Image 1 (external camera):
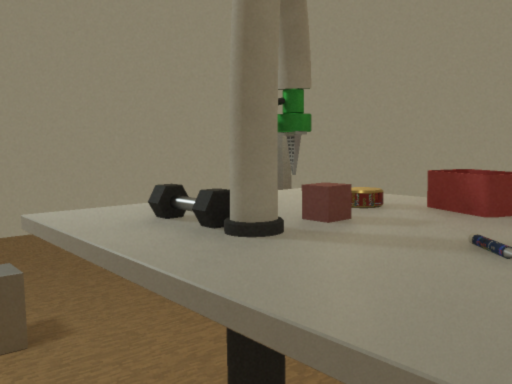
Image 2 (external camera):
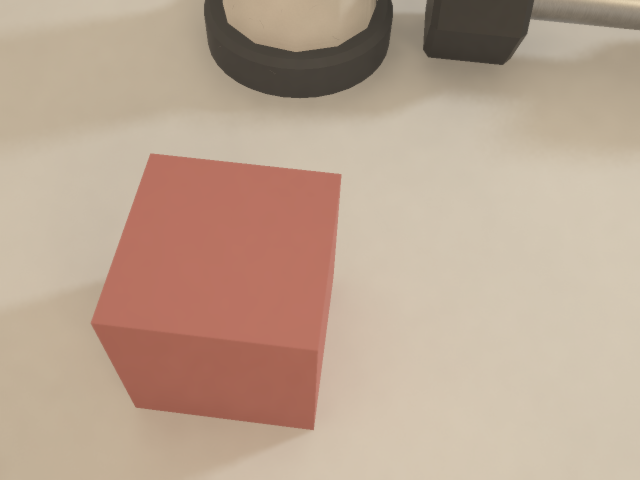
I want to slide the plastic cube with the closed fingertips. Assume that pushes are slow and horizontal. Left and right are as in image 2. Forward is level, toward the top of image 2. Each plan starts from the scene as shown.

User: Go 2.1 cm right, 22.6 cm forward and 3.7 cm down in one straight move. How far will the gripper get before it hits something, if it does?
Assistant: All the way

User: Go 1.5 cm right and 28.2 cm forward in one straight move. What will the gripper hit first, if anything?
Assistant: Nothing

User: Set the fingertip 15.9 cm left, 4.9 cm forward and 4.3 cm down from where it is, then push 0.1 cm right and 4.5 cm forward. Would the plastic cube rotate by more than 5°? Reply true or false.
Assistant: true

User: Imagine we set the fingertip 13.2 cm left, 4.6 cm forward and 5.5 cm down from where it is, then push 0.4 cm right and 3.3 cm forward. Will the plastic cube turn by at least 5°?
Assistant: Yes.

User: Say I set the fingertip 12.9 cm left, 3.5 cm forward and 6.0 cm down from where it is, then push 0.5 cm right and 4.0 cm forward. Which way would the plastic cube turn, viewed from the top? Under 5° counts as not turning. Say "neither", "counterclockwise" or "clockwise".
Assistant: counterclockwise

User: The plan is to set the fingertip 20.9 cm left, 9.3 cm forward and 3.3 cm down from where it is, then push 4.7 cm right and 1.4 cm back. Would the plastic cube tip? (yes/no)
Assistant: no

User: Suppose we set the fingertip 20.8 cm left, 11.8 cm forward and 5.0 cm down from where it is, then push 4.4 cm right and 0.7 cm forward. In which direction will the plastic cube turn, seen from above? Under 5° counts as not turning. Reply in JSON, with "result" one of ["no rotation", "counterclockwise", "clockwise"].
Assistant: {"result": "clockwise"}
